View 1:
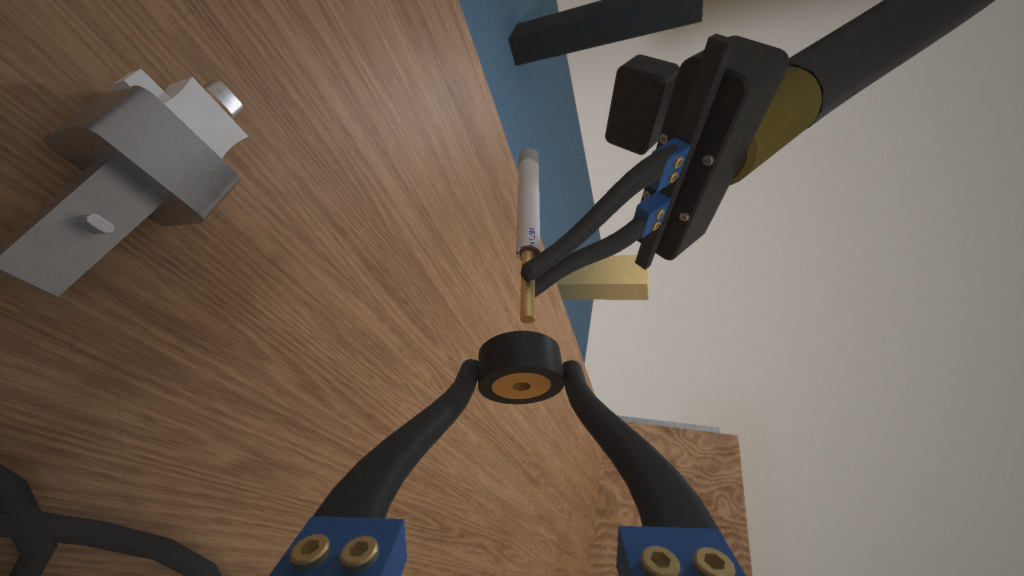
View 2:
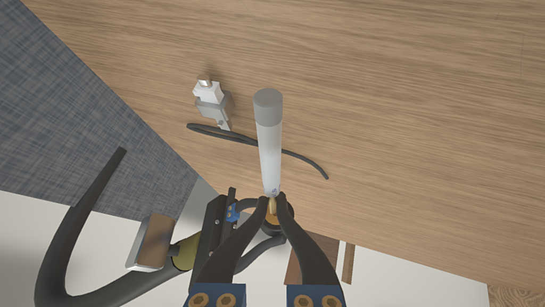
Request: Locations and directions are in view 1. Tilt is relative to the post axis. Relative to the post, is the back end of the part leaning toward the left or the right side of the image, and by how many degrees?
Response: Toward the right side, 4 degrees

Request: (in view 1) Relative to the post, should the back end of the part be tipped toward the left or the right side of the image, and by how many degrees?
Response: Toward the left side, 4 degrees

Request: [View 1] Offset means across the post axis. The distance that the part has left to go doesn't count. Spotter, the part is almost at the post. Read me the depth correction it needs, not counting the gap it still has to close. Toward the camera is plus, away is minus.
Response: +2.8 mm

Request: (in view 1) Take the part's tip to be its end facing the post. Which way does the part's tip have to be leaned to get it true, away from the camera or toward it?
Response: Toward

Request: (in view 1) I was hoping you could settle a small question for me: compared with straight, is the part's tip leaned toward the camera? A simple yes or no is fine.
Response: No

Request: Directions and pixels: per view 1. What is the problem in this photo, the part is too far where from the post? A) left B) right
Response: A

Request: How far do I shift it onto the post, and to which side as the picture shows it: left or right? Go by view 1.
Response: 2.9 mm to the right
